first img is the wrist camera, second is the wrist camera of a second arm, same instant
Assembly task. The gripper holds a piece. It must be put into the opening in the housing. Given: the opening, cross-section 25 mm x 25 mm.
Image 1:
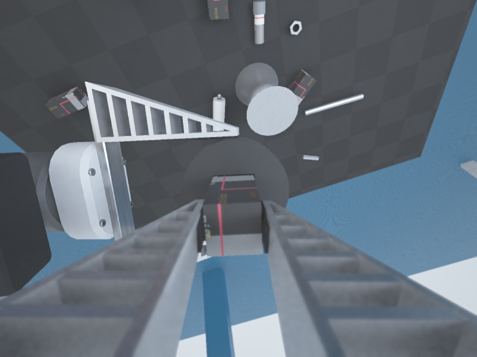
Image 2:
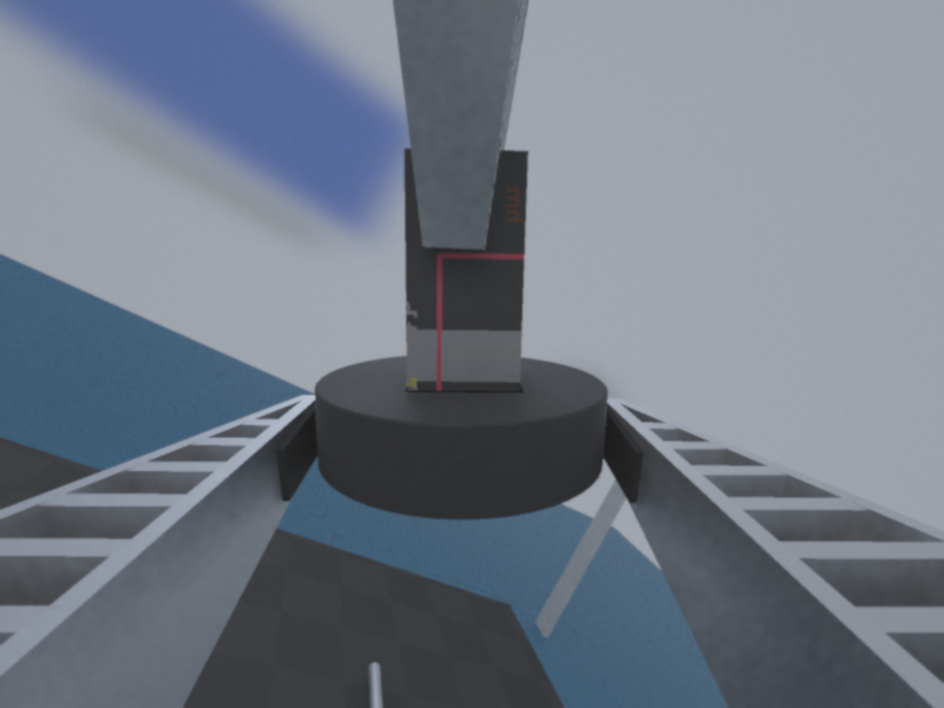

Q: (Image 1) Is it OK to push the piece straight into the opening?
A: Yes. It's lined up and straight, so push it straight in.
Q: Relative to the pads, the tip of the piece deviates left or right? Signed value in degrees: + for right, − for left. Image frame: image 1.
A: 0.3
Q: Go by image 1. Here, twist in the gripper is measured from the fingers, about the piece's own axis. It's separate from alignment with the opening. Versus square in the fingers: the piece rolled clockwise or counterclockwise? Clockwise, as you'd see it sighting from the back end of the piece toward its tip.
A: Counterclockwise
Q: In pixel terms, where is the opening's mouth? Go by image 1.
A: [234, 194]
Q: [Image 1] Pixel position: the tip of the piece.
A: [234, 194]
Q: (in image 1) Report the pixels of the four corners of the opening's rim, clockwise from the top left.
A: [212, 175], [254, 173], [255, 212], [215, 214]
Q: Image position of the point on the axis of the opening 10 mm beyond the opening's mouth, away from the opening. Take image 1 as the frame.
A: [234, 199]
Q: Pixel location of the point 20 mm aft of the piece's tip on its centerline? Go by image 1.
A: [234, 205]
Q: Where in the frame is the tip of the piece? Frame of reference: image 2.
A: [463, 377]
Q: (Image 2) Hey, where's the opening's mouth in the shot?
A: [464, 378]
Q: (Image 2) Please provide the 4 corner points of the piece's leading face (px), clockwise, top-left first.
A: [417, 366], [509, 367], [519, 391], [406, 390]
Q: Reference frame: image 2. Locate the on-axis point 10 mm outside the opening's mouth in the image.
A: [465, 336]
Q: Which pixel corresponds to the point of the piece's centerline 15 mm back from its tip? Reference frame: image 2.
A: [464, 314]
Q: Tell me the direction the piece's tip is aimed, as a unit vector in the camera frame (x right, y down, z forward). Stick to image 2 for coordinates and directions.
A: [-0.01, 0.98, 0.19]
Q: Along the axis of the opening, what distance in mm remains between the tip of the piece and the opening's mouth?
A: 0 mm
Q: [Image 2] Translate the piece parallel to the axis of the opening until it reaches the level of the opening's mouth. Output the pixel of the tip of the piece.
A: [463, 378]
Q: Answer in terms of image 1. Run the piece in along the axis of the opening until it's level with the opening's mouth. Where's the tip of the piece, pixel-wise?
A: [234, 193]
